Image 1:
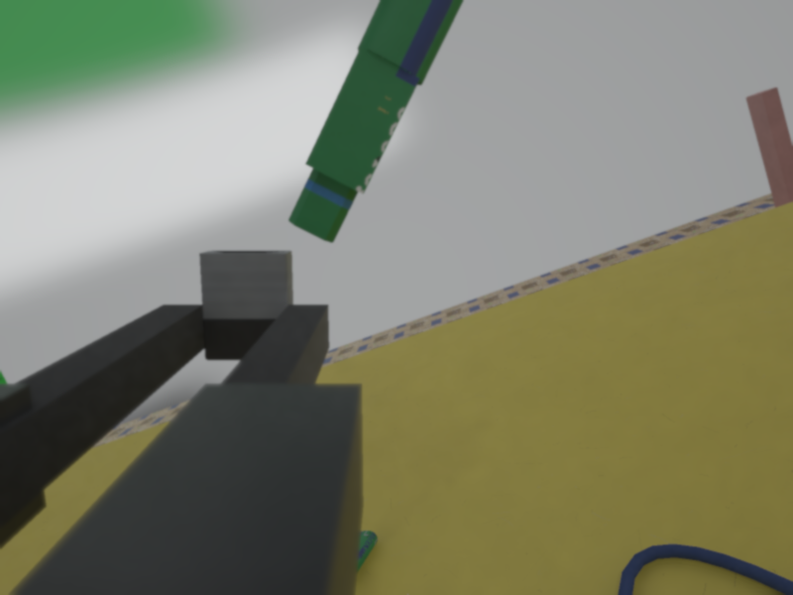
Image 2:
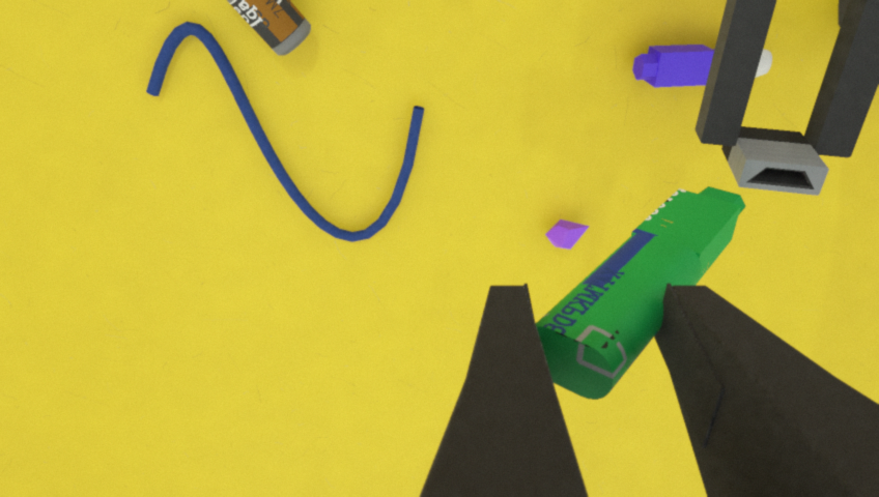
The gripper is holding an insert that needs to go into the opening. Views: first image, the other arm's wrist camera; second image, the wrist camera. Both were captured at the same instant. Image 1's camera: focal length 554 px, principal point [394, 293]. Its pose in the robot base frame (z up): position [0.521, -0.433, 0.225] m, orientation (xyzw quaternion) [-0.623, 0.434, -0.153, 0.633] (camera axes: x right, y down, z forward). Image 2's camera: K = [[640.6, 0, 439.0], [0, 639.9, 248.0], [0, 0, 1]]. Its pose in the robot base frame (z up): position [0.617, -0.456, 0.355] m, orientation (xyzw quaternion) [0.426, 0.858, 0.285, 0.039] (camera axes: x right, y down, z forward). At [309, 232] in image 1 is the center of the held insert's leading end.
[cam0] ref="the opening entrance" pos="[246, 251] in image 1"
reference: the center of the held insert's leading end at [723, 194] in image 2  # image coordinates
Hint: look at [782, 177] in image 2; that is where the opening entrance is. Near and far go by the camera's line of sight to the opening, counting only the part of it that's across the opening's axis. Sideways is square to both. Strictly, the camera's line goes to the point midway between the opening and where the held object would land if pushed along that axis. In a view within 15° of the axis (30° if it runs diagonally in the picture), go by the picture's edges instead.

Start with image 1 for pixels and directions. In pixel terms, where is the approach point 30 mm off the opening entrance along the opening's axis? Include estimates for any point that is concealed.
[241, 116]
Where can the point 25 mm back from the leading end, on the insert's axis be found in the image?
[356, 135]
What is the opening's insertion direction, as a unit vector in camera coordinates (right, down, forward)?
[0.00, 0.99, 0.15]
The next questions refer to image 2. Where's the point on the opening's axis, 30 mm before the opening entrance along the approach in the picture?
[819, 237]
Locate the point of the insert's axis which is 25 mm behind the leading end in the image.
[688, 231]
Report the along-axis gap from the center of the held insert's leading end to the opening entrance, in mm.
4.2
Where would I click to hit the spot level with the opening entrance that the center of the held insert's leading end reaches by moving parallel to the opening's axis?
[720, 187]
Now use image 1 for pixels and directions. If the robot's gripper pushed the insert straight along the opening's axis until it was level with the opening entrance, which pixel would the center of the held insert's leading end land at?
[310, 250]
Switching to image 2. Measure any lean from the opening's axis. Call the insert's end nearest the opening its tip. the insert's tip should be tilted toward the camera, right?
yes
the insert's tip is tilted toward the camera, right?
no
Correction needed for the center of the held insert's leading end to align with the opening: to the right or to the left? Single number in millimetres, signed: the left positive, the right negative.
-13.8
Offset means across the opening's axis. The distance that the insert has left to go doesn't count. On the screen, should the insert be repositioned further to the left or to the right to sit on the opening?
It should be repositioned further to the right.
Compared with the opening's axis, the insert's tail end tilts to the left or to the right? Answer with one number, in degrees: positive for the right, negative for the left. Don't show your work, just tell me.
-21
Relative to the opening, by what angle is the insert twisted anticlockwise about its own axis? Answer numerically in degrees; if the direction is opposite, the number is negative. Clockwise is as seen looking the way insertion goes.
2
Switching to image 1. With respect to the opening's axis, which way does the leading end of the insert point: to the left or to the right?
Left
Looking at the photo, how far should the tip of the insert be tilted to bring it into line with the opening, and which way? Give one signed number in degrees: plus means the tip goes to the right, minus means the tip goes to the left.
26°
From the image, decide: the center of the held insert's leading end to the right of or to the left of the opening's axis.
Right
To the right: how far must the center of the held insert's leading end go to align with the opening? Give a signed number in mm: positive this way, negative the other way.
-14.5
